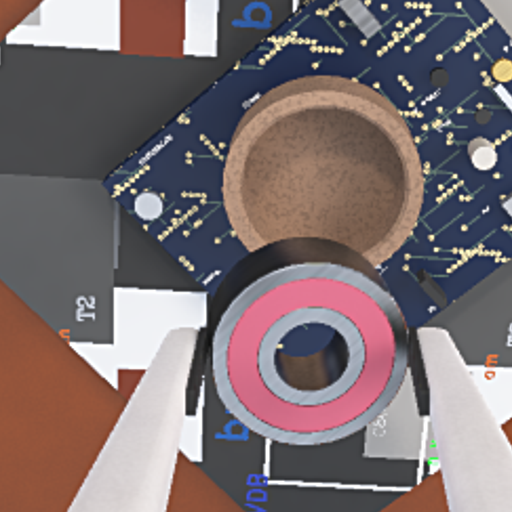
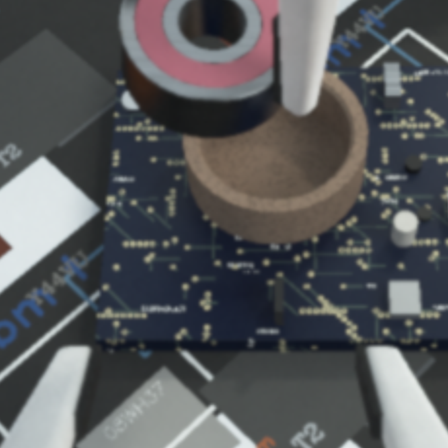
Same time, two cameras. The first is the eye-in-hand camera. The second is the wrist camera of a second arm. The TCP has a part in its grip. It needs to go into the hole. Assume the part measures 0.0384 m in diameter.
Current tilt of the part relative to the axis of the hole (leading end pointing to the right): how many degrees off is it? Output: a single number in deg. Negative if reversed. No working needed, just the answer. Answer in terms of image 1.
-8
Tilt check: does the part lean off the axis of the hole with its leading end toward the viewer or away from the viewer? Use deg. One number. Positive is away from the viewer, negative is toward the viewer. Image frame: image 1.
2
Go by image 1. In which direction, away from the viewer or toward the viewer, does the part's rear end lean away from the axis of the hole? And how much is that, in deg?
2° toward
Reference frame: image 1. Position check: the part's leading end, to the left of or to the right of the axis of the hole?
left
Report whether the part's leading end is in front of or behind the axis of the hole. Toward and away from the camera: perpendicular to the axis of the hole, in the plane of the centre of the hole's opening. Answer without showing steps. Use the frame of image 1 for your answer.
behind
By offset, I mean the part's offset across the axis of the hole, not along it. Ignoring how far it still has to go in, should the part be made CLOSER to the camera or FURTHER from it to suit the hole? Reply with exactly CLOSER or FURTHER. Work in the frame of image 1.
CLOSER
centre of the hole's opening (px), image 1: [323, 188]
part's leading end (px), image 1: [301, 324]
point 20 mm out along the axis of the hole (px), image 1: [324, 217]
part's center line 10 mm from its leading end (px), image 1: [307, 345]
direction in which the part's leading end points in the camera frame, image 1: [-0.13, -0.30, 0.94]
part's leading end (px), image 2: [208, 63]
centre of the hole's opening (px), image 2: [274, 132]
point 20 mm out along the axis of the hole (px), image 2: [273, 84]
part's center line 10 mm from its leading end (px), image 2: [210, 36]
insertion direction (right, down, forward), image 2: [0.05, 0.49, 0.87]
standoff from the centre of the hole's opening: 40.0 mm
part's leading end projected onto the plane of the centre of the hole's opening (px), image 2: [218, 162]
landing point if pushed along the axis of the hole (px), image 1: [302, 252]
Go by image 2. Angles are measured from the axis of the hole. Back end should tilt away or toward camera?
away
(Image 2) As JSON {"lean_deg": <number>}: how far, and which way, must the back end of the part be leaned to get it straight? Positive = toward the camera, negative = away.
{"lean_deg": -4}
